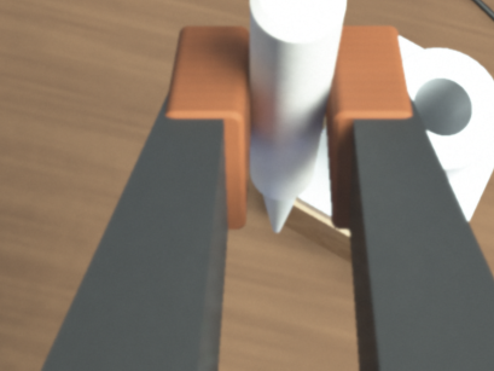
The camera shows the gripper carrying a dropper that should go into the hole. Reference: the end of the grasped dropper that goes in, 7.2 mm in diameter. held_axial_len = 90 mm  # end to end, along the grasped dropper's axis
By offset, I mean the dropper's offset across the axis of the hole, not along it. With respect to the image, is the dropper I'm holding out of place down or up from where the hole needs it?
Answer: down
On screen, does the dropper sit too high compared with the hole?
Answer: No
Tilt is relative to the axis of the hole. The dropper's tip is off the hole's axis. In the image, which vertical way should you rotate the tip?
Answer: Up
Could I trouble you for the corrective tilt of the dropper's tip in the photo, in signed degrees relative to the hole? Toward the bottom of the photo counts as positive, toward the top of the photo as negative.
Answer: -5°
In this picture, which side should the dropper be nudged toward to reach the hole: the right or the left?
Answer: It should be nudged toward the right.
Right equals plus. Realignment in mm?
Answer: 36.2 mm
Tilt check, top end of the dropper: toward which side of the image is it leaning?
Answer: Left
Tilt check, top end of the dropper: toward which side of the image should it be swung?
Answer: Right
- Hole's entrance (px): [443, 106]
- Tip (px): [276, 228]
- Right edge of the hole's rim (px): [472, 107]
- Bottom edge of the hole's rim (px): [444, 136]
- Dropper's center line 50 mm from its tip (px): [285, 133]
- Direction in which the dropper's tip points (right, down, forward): [-0.03, 0.44, 0.90]
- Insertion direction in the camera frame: [-0.13, 0.36, 0.93]
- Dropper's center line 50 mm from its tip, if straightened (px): [323, 167]
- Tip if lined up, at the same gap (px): [467, 82]
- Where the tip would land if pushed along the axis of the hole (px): [265, 242]
